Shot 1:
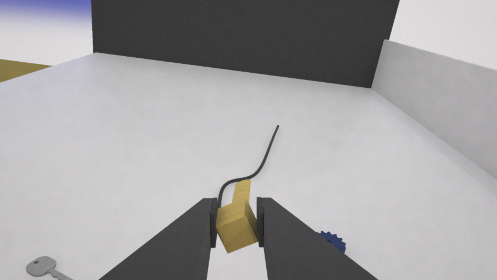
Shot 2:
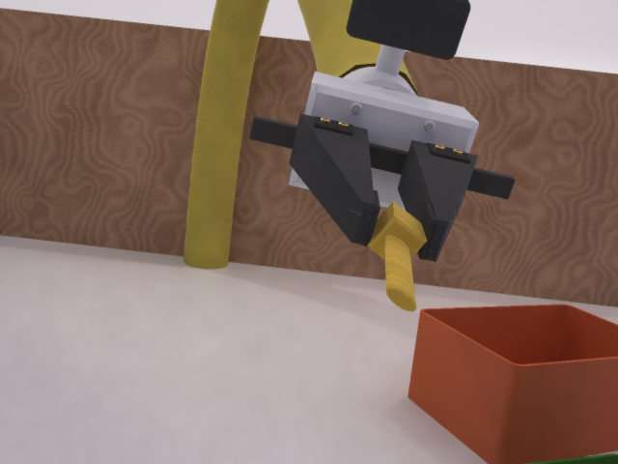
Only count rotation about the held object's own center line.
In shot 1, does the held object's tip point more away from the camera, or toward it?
Away
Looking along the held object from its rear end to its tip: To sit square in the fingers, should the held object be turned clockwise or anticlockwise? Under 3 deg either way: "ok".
Clockwise
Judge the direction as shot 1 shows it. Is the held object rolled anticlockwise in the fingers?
Yes
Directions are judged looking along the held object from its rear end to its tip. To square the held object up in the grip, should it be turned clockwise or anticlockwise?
Clockwise
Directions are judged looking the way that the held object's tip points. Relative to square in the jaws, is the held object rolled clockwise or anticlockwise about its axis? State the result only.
Anticlockwise
